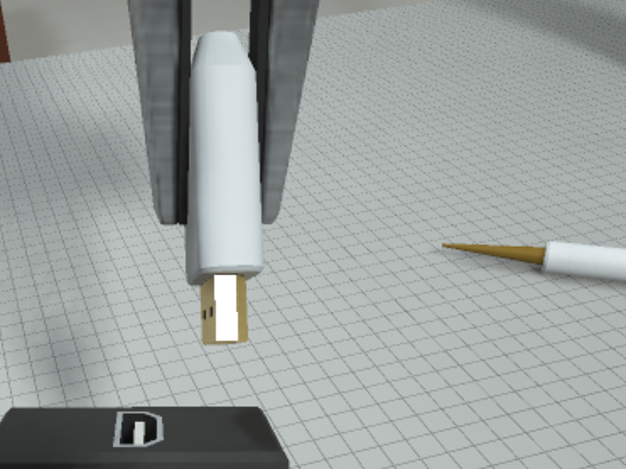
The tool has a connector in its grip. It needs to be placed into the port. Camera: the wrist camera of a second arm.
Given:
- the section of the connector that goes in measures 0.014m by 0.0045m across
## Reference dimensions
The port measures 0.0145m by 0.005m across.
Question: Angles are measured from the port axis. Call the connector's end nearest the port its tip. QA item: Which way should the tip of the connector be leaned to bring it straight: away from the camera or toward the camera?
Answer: The tip should be leaned 13° away from the camera.
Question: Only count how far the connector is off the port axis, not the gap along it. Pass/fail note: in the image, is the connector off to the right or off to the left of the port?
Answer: Off to the right
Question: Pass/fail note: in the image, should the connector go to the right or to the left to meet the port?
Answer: To the left
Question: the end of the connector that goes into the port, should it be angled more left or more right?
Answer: left
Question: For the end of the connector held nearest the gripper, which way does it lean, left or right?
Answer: left
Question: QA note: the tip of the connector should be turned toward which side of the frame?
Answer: Left
